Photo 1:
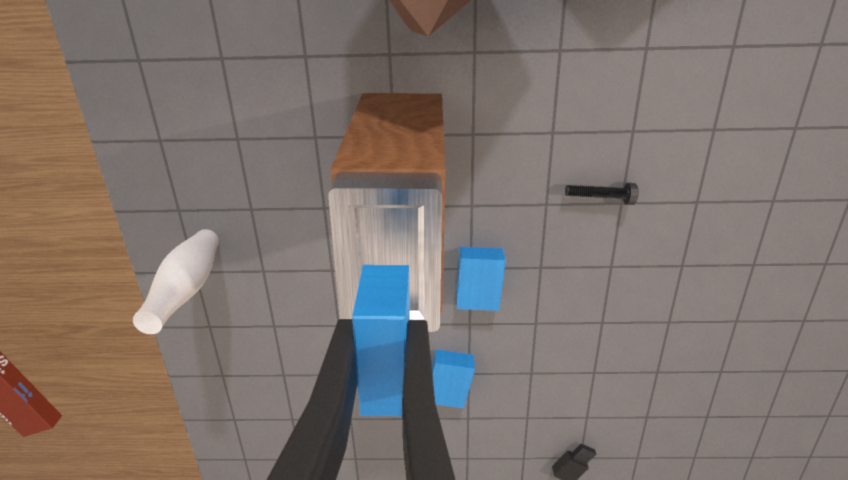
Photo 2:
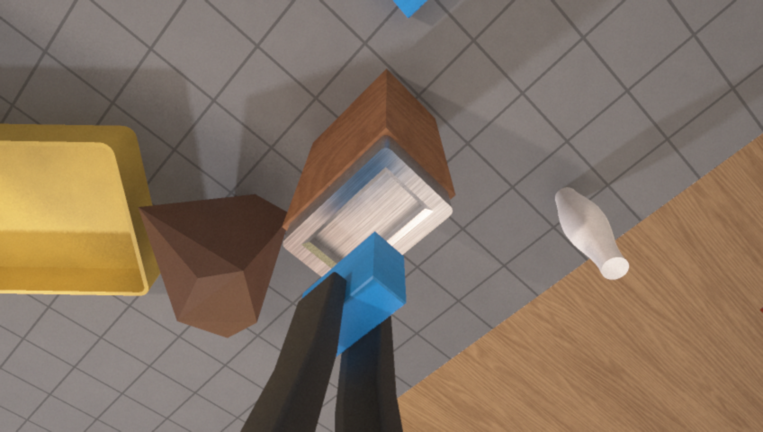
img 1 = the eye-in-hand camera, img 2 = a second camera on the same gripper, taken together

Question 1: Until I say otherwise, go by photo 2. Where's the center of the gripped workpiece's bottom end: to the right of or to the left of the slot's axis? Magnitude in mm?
left, 3 mm
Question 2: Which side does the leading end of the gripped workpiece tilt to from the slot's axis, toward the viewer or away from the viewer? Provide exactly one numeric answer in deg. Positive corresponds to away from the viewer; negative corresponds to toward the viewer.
0.0
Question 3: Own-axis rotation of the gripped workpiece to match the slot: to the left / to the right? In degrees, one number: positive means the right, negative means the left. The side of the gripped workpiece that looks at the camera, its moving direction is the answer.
0.0
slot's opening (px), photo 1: x=387, y=265
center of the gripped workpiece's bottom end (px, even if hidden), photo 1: x=388, y=312
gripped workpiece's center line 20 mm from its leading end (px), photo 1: x=382, y=358
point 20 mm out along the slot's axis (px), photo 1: x=383, y=299
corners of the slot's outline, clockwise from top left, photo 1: x=353, y=210, x=417, y=210, x=418, y=314, x=360, y=313
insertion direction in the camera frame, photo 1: [0.02, -0.49, 0.87]
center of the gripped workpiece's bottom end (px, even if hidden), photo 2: x=352, y=274
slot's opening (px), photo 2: x=366, y=228
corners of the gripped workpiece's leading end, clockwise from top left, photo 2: x=305, y=292, x=374, y=232, x=401, y=255, x=332, y=312
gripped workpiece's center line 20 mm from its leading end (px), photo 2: x=348, y=314
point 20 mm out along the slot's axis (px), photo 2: x=363, y=257
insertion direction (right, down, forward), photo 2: [0.01, -0.48, 0.88]
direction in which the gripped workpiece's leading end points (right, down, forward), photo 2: [0.01, -0.48, 0.88]
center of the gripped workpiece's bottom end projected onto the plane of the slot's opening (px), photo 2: x=357, y=228
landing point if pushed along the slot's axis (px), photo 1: x=394, y=259
